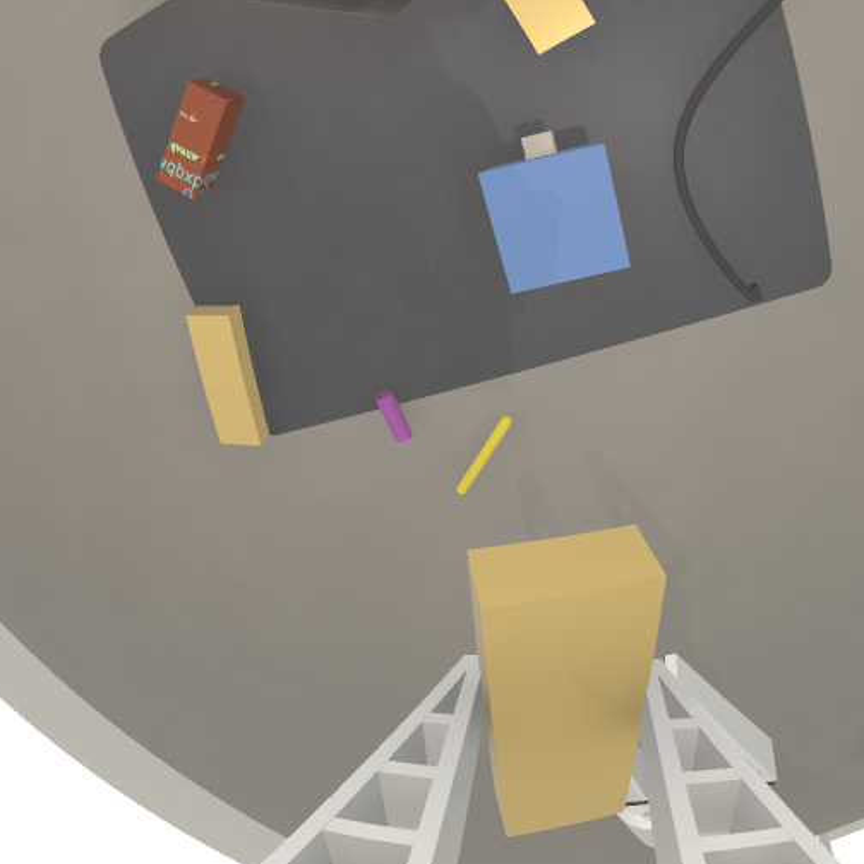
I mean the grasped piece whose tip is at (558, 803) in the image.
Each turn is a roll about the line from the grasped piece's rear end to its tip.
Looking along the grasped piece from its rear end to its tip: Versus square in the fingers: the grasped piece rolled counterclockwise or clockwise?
counterclockwise

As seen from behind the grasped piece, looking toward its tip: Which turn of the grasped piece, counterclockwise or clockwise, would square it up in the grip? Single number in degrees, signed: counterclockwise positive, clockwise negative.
-16
